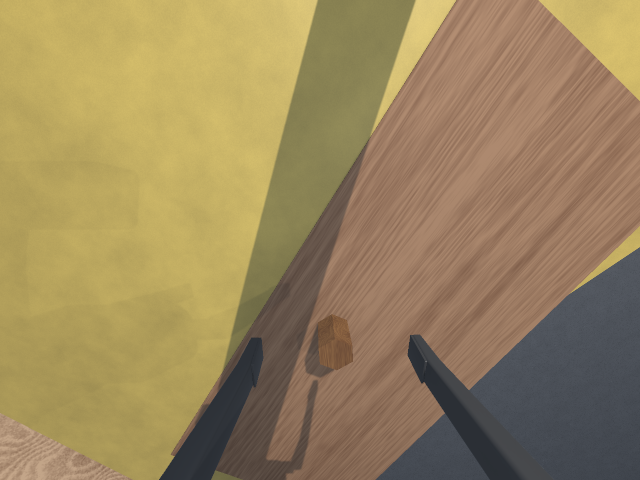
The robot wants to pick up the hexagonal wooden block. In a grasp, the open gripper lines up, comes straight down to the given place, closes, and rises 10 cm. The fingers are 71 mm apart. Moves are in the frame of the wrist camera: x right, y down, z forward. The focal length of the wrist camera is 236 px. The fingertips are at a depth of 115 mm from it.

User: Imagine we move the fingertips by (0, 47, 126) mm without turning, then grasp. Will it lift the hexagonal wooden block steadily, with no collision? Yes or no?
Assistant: Yes

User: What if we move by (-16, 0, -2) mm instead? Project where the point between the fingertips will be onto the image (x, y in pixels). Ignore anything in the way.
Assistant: (302, 348)

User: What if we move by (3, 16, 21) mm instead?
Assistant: (338, 356)

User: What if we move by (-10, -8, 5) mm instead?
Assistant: (316, 325)

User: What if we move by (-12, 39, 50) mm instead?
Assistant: (313, 370)
